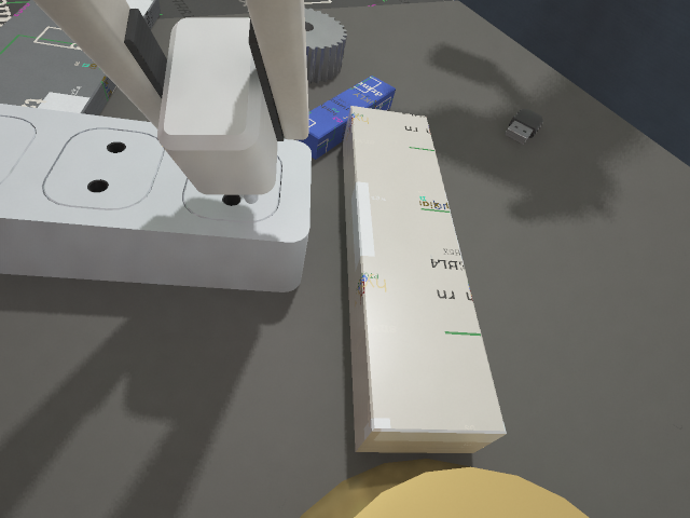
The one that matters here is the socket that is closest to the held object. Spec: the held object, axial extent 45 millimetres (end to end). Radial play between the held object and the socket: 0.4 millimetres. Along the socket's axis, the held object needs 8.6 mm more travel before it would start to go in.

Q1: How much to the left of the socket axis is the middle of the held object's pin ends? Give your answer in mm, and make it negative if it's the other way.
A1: -5.9

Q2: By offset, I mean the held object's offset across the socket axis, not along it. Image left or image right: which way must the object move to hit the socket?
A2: Image left

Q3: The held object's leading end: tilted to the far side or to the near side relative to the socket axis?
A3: far side

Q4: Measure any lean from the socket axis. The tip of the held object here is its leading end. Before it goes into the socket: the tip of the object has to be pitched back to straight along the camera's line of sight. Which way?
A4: Toward the lens

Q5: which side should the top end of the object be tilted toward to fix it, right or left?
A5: right

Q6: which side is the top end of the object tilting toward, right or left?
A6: left

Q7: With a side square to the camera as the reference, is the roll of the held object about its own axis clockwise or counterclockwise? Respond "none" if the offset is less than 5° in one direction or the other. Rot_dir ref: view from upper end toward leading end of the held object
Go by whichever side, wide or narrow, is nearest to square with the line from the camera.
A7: clockwise

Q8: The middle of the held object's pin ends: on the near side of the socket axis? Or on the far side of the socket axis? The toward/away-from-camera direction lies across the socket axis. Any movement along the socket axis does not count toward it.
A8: near side

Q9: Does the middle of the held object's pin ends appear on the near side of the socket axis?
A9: yes
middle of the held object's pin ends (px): [253, 170]
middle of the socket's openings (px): [235, 179]
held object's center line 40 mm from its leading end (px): [216, 87]
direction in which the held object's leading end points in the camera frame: [0.00, 0.27, 0.96]
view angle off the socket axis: 48°
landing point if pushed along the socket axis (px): [253, 190]
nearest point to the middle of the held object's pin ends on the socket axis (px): [234, 159]
